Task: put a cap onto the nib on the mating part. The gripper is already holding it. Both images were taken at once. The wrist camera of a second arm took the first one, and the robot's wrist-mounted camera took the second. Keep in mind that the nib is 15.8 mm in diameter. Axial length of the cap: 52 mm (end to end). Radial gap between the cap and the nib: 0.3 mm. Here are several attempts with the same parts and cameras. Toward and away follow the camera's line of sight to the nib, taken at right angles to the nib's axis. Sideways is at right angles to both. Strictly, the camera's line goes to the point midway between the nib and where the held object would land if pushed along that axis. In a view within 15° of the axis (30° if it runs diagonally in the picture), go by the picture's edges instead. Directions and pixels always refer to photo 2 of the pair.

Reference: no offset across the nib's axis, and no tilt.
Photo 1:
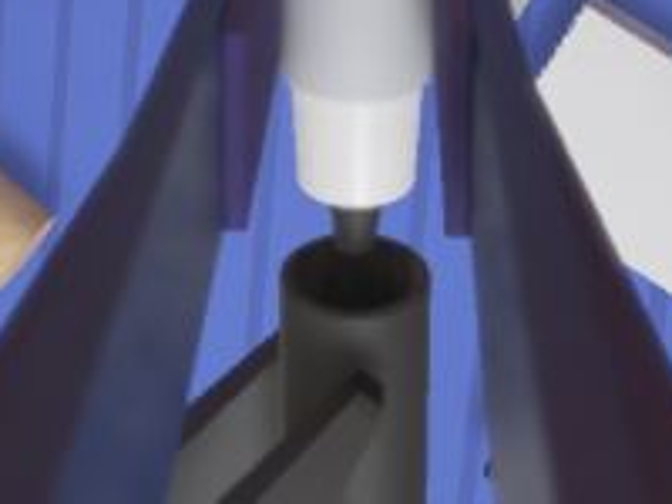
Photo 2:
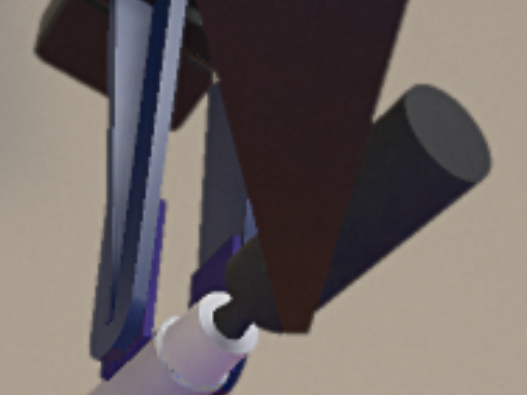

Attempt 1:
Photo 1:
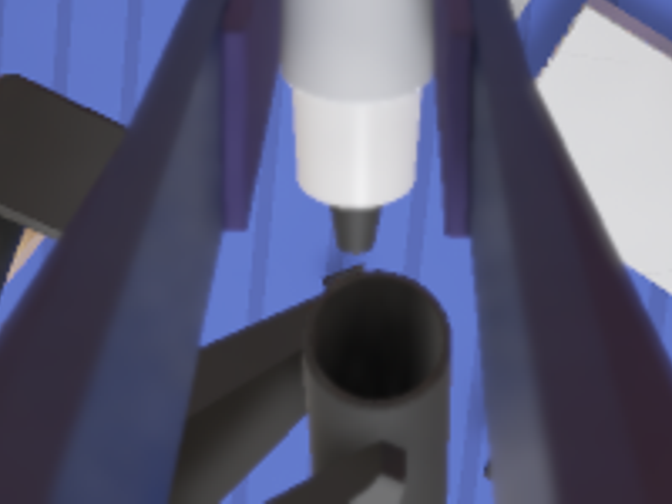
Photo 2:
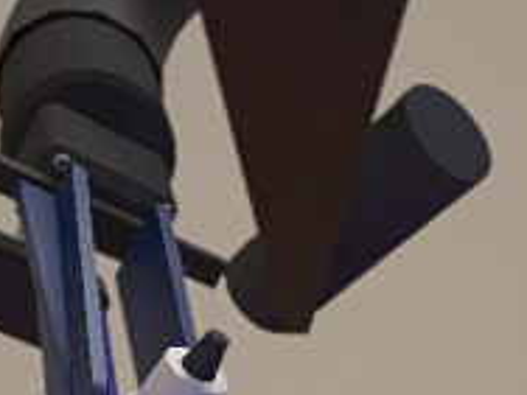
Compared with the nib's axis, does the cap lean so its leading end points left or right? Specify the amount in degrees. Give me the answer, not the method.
left, 11°
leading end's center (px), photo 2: [264, 292]
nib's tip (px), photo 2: [219, 336]

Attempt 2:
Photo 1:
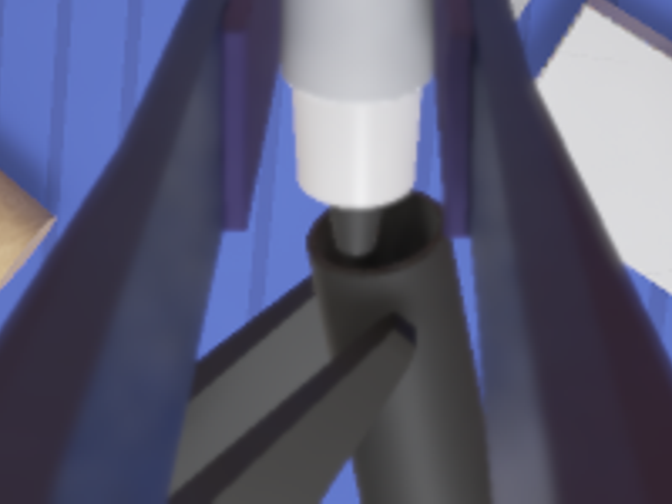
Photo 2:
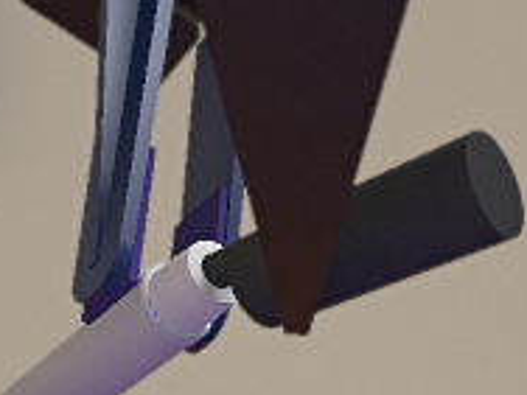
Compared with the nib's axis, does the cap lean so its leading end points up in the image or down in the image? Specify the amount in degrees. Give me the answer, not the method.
up, 11°
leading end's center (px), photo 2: [259, 282]
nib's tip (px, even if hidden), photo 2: [243, 250]

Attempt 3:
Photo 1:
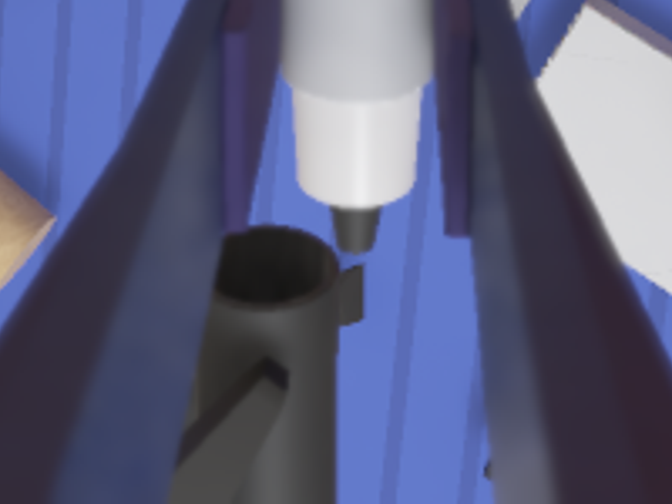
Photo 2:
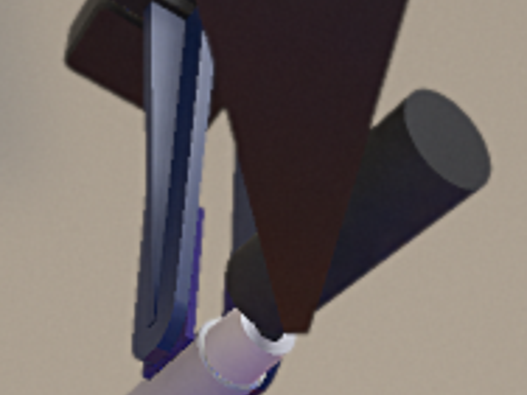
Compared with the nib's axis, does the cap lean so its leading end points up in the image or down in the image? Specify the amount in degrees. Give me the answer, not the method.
up, 1°
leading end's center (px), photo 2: [264, 290]
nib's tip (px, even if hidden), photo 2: [293, 304]
